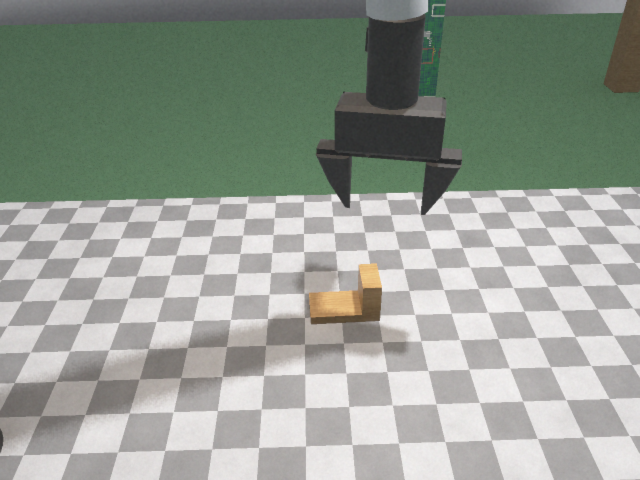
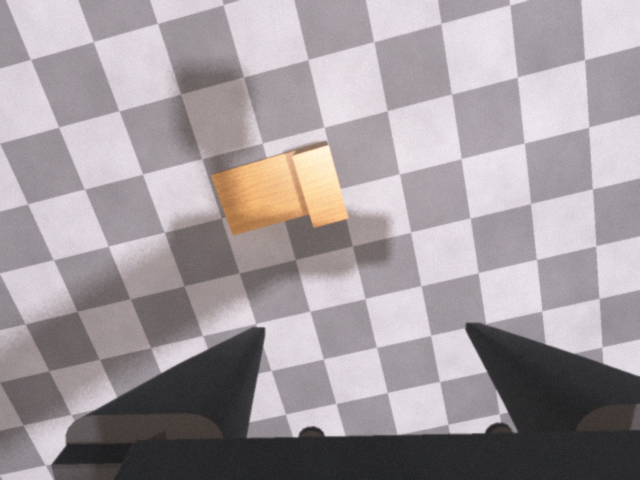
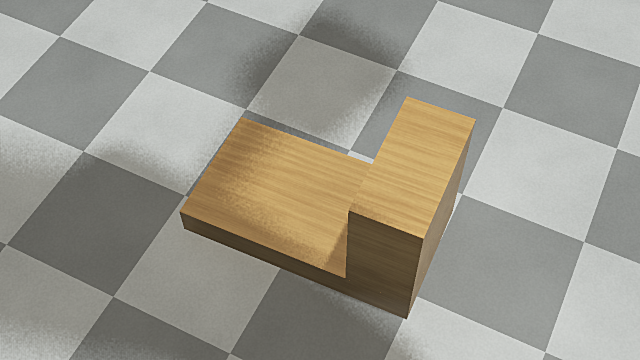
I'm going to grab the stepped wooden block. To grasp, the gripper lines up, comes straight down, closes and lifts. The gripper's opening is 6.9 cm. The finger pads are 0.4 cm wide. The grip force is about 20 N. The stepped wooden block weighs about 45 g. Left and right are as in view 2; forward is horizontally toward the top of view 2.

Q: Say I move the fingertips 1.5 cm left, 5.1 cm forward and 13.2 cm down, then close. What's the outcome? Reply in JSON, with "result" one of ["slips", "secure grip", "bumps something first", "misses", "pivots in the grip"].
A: {"result": "secure grip"}

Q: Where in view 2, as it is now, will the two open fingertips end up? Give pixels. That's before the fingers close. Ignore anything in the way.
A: (264, 150) and (376, 148)

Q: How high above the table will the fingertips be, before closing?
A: 2.6 cm

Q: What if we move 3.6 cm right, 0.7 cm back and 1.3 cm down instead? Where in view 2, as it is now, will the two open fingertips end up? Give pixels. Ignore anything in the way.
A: (364, 331) and (545, 327)

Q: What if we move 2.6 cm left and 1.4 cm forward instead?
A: (187, 292) and (393, 288)

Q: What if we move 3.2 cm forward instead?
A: (261, 243) and (475, 238)

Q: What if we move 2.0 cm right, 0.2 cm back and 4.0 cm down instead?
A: (322, 290) and (479, 286)
